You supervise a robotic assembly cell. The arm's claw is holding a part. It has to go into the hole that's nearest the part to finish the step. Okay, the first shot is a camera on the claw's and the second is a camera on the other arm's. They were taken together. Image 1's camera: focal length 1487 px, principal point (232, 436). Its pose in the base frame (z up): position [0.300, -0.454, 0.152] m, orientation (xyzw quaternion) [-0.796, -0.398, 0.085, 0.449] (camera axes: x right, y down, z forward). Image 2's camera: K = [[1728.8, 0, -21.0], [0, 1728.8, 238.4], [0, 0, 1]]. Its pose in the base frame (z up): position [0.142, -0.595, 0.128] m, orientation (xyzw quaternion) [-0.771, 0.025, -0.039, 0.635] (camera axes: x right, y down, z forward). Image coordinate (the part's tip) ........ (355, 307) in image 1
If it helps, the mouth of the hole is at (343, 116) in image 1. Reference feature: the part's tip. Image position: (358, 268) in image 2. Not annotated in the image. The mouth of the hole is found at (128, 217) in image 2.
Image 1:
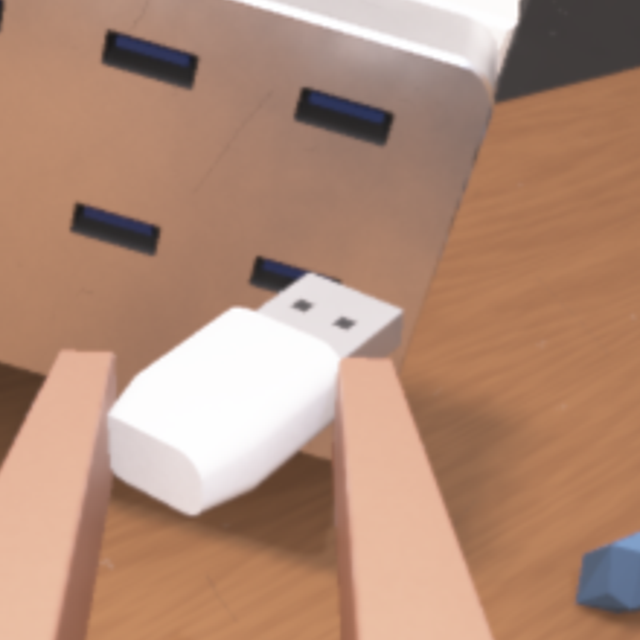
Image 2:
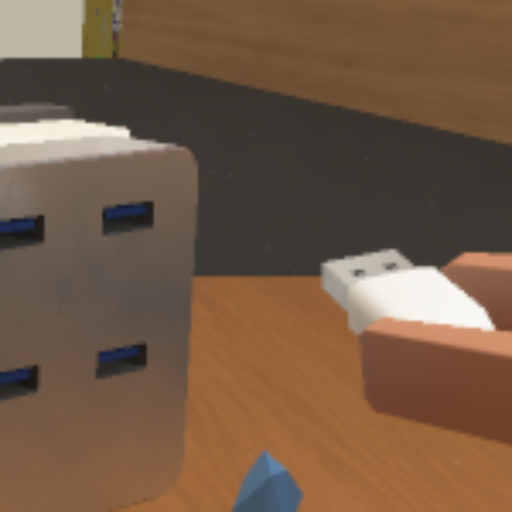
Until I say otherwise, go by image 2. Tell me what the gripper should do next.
Tilt the part's rear end 17 degrees toward the top of the picture and 24 degrees further from the camera, pivoting on its tip. Roll it 12 degrees clockwise, as seen from its rear end. Shift the part 7.5 mm nearer to the camera. Then push it straight in.
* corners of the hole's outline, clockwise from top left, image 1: (301, 85), (395, 113), (385, 147), (292, 120)
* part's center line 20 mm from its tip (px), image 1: (234, 400)
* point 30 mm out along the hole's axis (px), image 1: (310, 219)
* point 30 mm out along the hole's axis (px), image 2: (266, 247)
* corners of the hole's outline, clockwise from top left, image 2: (103, 207), (154, 200), (152, 228), (102, 235)
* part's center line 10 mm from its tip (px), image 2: (387, 294)
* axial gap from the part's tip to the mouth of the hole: 42.3 mm
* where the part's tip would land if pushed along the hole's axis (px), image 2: (157, 225)
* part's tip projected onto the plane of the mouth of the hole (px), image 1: (393, 147)
